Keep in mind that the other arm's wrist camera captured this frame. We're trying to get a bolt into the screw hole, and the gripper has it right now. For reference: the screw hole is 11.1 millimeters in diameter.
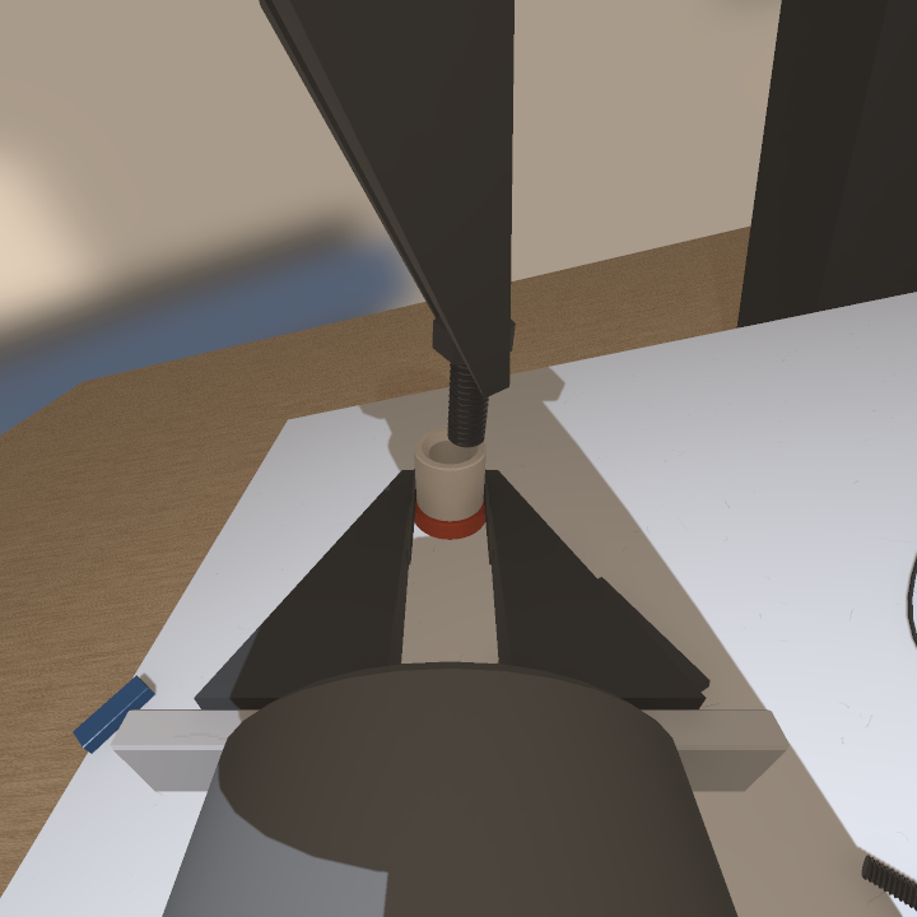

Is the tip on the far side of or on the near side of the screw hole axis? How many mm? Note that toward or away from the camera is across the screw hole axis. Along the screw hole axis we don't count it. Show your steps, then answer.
Tip at x=466, y=437, screw hole at x=450, y=446
Gap along the axis ≈ 2.8 mm
Pushed straight in, it lands at x=465, y=446
Its miss has a component of 0.9 px to the far side
Scale that way ≈ 2.23 px/mm
Offset = 0.9 / 2.23 = 0.4 mm
Answer: 0.4 mm to the far side

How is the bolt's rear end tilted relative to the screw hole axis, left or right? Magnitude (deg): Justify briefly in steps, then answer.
Tip at x=466, y=437
10 mm back along its center line: x=468, y=403
If it were straight, that would be at x=467, y=403
The difference has a component of 1.5 px right
At about 4.08 px/mm, that's 1.5 / 4.08 = 0.4 mm
Its rear end leans asin(0.4 / 10) = 2° that way, so its tip points left
Answer: 2° right

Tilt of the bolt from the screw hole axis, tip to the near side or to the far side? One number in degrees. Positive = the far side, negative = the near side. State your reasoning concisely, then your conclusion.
Tip at x=466, y=437
10 mm back along its center line: x=468, y=403
If it were straight, that would be at x=467, y=403
The difference has a component of 0.3 px to the near side
At about 2.09 px/mm, that's 0.3 / 2.09 = 0.1 mm
Its rear end leans asin(0.1 / 10) = 1° that way, so its tip points to the far side
Answer: 1

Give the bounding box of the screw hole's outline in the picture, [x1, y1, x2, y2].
[428, 434, 471, 459]
